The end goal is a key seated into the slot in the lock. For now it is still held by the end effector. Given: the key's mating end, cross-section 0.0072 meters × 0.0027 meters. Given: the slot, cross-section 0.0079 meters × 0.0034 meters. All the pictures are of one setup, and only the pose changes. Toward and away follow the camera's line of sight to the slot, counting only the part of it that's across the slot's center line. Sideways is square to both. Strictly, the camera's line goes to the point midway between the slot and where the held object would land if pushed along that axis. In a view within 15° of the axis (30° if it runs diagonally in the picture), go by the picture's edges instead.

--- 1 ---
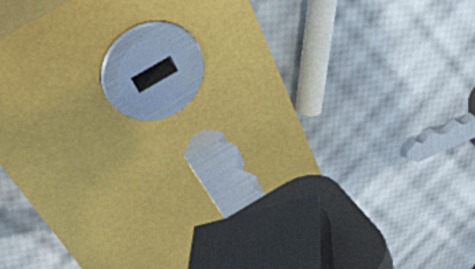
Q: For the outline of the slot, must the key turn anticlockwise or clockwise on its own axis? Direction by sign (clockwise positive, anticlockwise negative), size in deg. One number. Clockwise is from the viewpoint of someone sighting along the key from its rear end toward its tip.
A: 0
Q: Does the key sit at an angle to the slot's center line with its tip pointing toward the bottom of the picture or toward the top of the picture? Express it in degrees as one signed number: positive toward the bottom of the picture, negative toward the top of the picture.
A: 0
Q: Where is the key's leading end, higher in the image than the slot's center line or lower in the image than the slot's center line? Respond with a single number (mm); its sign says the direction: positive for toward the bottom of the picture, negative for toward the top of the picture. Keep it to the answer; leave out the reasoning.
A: 0
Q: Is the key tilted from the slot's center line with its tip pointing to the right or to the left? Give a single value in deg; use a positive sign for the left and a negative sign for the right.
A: 0
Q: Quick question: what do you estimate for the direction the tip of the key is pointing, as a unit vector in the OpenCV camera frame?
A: [-0.41, -0.54, 0.74]

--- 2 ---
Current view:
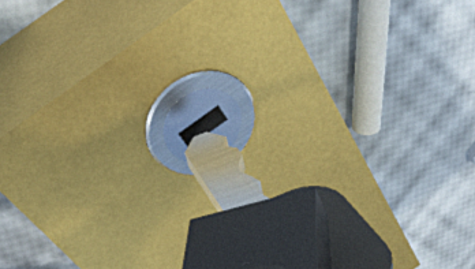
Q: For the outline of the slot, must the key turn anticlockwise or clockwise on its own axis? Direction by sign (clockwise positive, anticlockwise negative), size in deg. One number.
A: -18
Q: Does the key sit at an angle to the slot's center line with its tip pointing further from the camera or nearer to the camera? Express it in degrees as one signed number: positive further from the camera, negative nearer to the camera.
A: 0
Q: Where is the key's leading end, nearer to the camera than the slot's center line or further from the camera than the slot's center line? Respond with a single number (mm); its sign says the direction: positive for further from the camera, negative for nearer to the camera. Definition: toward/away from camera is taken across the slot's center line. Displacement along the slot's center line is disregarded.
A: -2
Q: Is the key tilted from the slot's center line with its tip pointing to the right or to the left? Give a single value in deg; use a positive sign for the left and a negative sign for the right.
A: 0
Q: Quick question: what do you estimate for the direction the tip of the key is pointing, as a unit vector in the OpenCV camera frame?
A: [-0.41, -0.54, 0.74]

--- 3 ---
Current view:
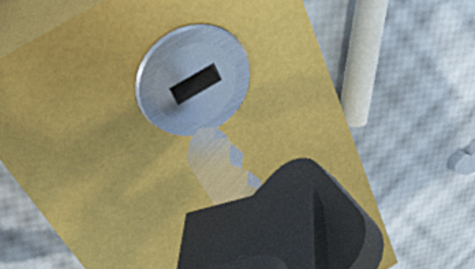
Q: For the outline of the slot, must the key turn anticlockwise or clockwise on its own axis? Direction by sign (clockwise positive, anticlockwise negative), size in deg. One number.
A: 21
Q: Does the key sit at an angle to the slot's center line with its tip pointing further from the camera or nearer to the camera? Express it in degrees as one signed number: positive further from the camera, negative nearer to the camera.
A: 1
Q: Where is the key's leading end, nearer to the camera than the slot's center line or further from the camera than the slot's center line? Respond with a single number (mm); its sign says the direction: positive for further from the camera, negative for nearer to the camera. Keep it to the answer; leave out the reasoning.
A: 5
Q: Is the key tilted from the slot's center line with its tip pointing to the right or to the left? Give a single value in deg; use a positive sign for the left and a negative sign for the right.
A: 0
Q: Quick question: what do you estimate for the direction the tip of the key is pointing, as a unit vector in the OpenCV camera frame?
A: [-0.39, -0.53, 0.75]

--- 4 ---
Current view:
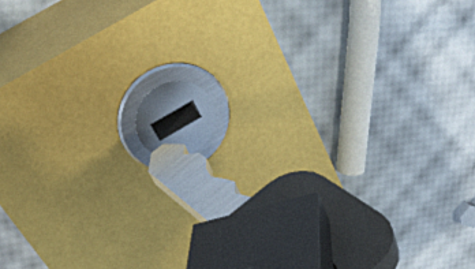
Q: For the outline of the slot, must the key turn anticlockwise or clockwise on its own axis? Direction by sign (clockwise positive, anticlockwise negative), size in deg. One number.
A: 0
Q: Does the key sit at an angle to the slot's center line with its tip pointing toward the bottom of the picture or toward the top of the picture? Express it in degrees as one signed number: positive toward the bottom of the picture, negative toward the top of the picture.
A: -5
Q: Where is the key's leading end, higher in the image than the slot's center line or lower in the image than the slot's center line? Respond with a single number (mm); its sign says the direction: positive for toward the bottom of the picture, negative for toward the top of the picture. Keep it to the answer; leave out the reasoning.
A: 1
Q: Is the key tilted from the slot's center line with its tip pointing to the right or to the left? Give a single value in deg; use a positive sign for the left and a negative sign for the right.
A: 17
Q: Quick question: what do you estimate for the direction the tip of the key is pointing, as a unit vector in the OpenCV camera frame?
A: [-0.60, -0.44, 0.66]

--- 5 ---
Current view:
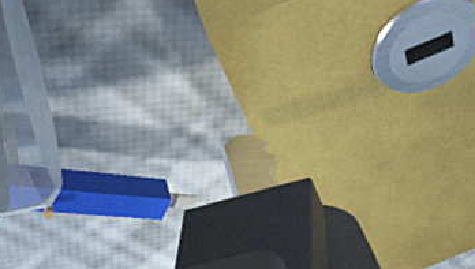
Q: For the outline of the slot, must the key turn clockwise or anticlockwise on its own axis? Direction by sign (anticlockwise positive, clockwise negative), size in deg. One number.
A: 23
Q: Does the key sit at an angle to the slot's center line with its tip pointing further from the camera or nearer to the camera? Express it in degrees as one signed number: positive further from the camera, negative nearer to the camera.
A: 15
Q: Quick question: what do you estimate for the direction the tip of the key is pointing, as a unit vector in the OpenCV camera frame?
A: [-0.20, -0.56, 0.80]
